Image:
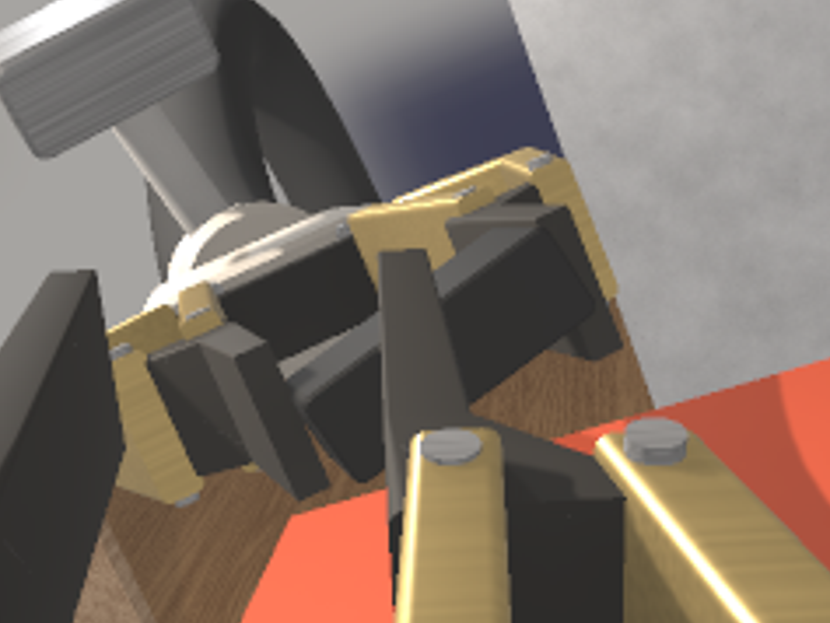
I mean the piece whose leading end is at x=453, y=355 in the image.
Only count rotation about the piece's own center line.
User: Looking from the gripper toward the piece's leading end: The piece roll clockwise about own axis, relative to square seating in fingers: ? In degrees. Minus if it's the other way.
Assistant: 11.6

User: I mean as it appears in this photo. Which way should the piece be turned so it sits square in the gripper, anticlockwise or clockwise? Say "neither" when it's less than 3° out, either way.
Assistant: clockwise

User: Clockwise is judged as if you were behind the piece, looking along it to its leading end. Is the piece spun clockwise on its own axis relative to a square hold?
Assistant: yes
